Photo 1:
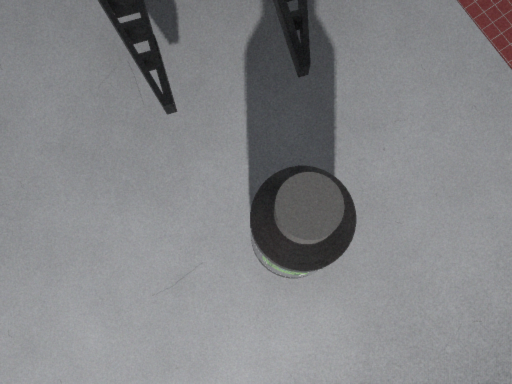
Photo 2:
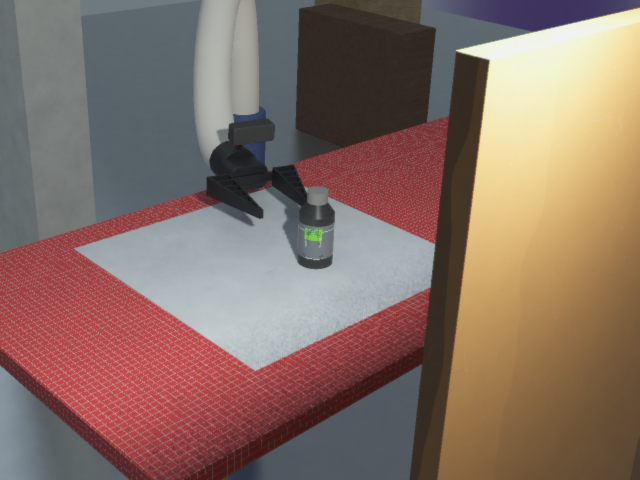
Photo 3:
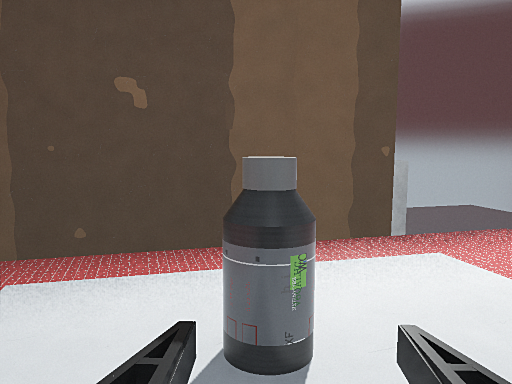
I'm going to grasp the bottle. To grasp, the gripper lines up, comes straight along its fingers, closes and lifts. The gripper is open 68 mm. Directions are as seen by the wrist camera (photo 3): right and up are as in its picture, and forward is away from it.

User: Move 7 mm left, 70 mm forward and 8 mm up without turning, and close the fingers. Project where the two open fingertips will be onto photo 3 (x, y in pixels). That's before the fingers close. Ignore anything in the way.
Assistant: (202, 274) and (335, 275)

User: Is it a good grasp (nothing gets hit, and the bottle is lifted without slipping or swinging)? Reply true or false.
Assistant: true

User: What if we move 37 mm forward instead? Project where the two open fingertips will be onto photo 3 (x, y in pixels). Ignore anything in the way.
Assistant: (208, 308) and (367, 311)

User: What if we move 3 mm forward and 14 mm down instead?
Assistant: (197, 375) and (393, 379)

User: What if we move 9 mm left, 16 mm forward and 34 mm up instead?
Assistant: (179, 235) and (359, 237)

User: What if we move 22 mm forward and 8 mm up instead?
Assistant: (204, 299) and (377, 302)
